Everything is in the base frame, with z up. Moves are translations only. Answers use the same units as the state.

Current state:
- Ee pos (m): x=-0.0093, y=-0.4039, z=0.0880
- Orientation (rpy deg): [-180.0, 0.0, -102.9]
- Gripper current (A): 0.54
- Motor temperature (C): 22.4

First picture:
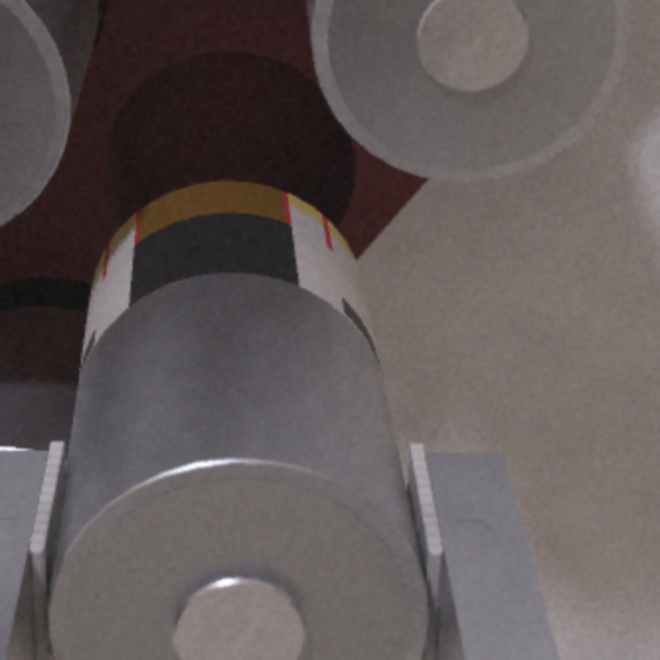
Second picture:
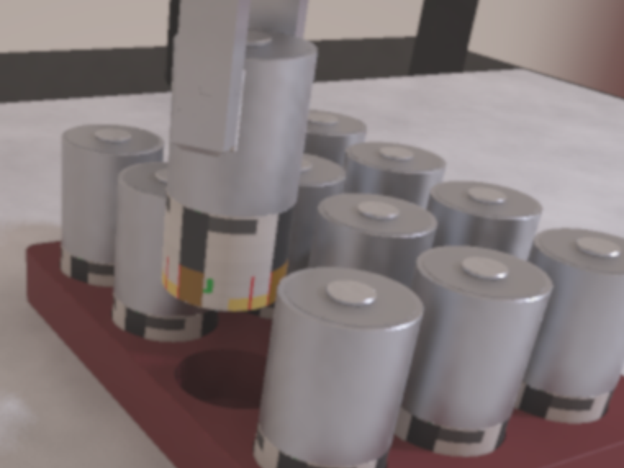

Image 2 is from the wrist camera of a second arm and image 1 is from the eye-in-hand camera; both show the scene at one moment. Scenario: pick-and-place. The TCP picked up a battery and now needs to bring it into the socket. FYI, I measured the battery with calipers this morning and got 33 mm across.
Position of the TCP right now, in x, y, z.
x=-0.0093, y=-0.4039, z=0.0880
